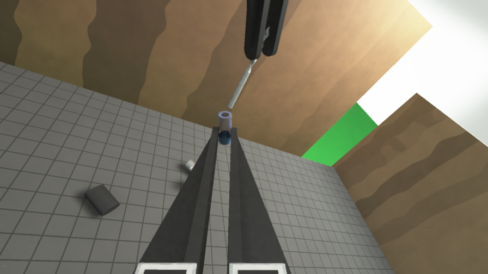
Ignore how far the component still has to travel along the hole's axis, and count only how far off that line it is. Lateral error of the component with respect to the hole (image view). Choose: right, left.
Right
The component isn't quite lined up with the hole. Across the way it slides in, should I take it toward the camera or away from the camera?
toward
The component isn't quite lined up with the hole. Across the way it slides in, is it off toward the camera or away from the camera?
away
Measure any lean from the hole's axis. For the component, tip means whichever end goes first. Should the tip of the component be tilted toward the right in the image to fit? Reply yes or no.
yes
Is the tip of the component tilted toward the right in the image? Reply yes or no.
no
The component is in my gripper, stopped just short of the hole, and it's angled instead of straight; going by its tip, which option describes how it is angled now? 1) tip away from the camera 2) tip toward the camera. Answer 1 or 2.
2
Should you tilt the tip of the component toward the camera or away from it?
away
